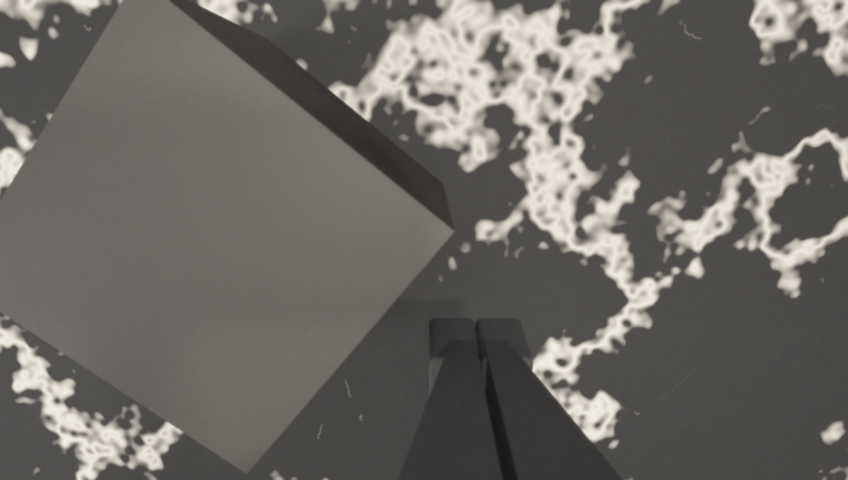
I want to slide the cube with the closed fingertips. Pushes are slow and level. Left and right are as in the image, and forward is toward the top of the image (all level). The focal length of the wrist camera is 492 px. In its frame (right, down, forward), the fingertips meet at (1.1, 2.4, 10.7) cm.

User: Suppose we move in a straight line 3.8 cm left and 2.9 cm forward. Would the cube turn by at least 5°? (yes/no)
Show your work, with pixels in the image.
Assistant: The push goes from (473, 352) to (291, 219).
In the image, it goes mostly left.
The center of mass is at (259, 219).
The push's line passes above the center of mass.
Pushing left, above the center of mass, turns it counterclockwise.
Answer: yes

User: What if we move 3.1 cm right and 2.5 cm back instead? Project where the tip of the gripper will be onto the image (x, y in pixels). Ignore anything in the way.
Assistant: (605, 452)

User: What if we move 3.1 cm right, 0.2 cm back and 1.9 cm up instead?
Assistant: (655, 415)

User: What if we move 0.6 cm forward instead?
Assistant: (473, 326)
